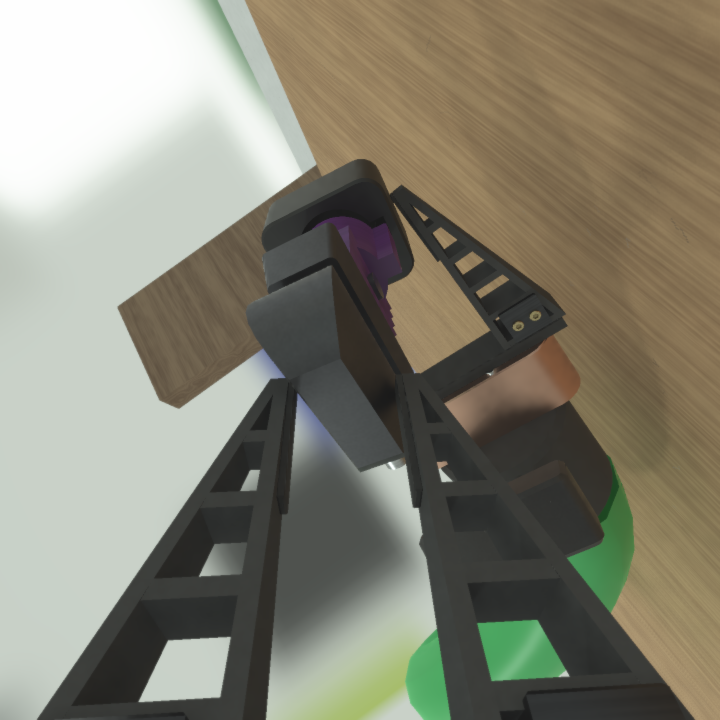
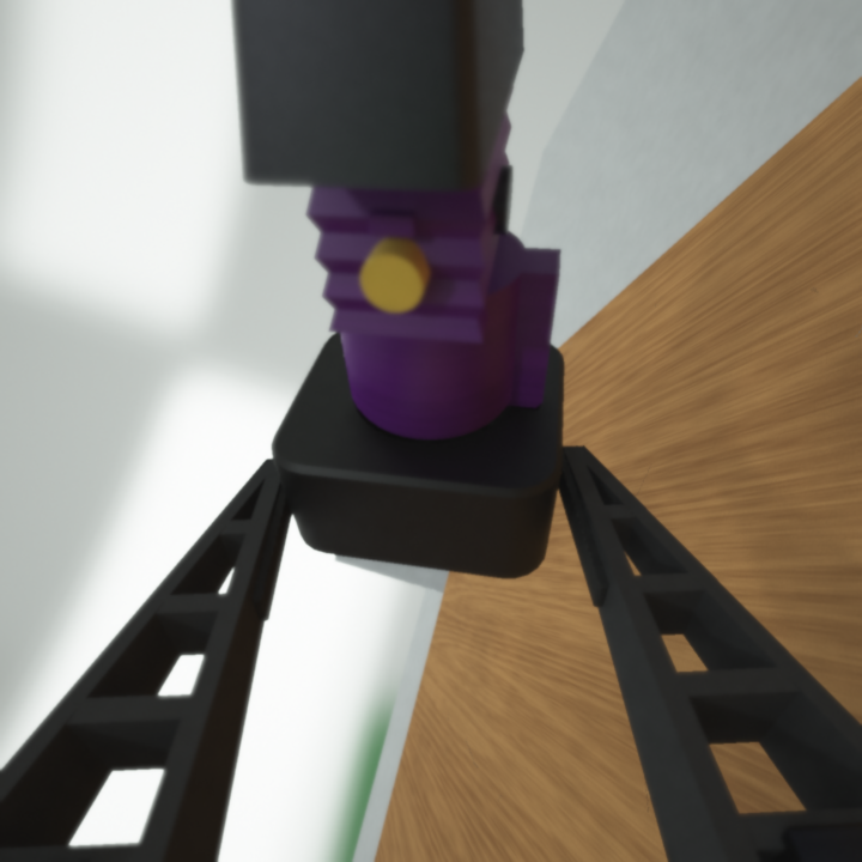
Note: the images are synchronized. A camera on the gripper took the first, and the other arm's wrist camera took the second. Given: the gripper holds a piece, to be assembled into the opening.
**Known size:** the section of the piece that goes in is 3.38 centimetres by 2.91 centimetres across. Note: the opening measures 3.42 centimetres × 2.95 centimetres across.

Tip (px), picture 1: (342, 253)
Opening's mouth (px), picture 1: (339, 248)
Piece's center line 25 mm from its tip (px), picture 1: (343, 287)
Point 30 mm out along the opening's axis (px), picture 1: (340, 289)
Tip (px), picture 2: (433, 384)
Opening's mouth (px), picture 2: (433, 386)
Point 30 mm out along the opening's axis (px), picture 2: (425, 226)
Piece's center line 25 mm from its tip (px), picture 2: (427, 252)
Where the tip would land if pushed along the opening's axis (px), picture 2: (433, 392)
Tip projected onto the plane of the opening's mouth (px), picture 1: (342, 251)

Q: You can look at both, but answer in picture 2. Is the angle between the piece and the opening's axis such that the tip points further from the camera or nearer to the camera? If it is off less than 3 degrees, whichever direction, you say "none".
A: none

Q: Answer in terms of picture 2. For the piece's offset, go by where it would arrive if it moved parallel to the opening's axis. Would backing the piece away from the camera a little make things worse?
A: No

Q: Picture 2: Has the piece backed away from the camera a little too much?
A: No

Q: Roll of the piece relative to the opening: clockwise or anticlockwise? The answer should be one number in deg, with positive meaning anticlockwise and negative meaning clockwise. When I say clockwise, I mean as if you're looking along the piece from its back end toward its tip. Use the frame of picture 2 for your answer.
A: 0

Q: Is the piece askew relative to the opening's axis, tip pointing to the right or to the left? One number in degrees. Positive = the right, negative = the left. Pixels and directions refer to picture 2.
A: 0

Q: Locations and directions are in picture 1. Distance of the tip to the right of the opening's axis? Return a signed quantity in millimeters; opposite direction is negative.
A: 1

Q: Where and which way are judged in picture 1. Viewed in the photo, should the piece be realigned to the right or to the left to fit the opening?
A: Left
